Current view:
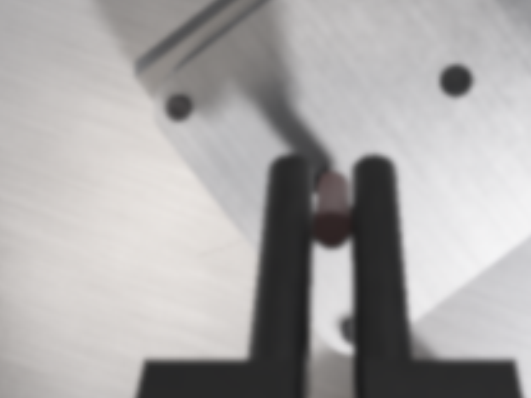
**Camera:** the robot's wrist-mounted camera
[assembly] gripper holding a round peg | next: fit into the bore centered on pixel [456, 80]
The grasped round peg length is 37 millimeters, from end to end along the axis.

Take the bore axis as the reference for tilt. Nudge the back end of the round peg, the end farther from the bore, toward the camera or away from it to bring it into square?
Away from it

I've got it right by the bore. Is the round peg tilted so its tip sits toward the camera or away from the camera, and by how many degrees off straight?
Tip away from the camera, 9.2°

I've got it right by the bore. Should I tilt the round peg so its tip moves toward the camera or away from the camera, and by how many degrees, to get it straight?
Tip toward the camera, 9.2°

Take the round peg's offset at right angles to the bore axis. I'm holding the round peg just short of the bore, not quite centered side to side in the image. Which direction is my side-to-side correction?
Rightward.

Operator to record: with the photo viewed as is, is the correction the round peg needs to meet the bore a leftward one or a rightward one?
Rightward

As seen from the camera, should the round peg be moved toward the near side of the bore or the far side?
near

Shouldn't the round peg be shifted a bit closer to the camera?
Yes
